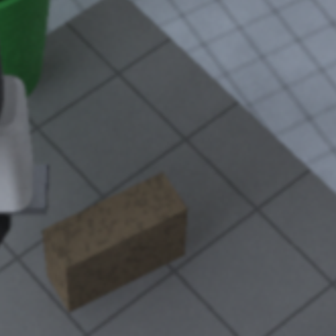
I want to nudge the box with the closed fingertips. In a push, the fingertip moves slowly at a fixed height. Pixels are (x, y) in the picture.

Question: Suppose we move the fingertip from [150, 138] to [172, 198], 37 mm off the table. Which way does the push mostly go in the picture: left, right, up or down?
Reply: down

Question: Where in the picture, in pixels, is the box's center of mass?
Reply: [115, 242]

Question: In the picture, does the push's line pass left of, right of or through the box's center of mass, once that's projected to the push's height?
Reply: Right of it

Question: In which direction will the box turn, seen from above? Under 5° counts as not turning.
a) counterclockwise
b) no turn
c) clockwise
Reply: c
